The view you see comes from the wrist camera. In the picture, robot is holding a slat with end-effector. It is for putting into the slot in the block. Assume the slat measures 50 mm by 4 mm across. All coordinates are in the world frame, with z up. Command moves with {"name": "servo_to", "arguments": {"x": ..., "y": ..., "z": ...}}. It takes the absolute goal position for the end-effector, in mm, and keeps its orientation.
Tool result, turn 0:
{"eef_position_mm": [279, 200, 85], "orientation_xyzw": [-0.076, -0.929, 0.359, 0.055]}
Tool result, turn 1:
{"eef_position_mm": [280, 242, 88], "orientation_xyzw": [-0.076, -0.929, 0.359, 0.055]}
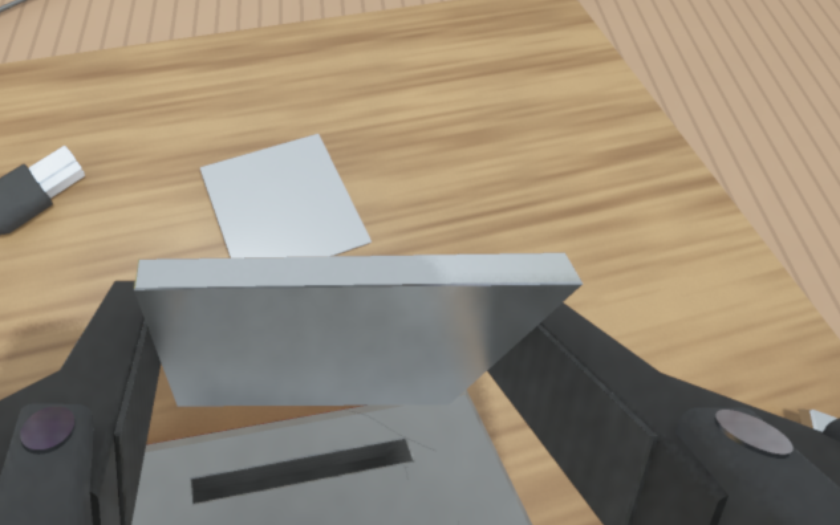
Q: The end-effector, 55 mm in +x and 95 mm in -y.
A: {"name": "servo_to", "arguments": {"x": 335, "y": 147, "z": 88}}
